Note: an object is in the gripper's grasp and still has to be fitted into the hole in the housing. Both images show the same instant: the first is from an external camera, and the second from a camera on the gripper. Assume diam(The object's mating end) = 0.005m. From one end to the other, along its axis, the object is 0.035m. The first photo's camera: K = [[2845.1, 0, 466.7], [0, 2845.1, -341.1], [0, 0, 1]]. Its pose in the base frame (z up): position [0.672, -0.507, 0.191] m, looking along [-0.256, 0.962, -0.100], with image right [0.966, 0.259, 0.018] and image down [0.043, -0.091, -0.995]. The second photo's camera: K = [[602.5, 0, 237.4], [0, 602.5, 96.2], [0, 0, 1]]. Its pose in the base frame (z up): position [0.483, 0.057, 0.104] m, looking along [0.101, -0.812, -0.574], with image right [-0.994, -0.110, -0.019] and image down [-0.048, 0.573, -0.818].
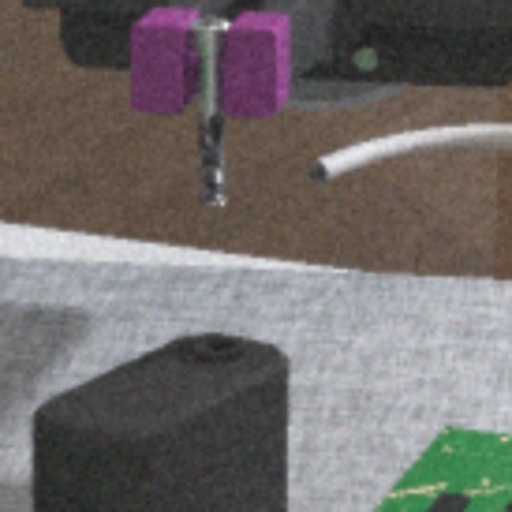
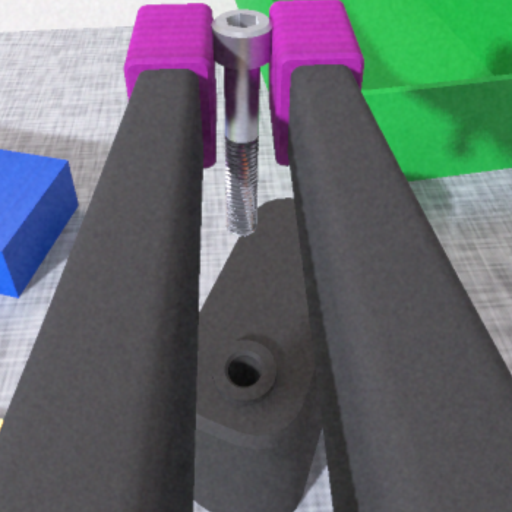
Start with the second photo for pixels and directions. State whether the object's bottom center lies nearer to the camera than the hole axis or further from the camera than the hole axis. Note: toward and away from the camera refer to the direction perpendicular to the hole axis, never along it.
further
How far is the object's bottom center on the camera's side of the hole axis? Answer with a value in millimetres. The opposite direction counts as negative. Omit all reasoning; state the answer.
-6.1
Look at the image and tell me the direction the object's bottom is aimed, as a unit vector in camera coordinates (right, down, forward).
[0.00, 0.85, 0.53]
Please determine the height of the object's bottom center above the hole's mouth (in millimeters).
29.9 mm
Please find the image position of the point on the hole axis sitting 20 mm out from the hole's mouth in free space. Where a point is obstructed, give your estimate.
x=243, y=298
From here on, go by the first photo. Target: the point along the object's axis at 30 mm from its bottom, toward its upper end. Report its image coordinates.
x=209, y=49
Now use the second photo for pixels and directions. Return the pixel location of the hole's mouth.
x=244, y=368
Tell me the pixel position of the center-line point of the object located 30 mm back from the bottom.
x=242, y=57
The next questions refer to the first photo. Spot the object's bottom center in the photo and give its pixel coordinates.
x=213, y=201
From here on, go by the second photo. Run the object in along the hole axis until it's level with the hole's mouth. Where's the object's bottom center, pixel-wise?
x=243, y=338
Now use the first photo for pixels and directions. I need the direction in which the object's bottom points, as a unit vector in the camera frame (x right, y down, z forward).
[0.01, 0.99, 0.15]
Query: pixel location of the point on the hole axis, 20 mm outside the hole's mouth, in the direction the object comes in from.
x=219, y=243
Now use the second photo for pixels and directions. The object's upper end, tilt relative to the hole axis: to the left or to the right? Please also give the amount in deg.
right, 1°
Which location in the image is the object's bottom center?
x=241, y=225
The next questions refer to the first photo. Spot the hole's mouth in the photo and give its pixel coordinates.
x=218, y=344
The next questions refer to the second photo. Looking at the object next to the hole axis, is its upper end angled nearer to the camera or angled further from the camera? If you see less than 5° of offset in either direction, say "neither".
neither
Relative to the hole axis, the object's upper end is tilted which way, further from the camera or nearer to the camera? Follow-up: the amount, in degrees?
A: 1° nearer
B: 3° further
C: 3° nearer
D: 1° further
B
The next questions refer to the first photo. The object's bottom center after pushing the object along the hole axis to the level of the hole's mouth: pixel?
x=211, y=354
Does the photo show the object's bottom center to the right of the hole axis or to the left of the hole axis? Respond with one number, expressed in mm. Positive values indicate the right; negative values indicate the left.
-1.3
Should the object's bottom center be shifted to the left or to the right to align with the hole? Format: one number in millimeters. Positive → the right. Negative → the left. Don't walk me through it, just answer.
1.3
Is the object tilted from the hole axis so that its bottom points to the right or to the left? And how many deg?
right, 2°
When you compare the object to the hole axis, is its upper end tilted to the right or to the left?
left
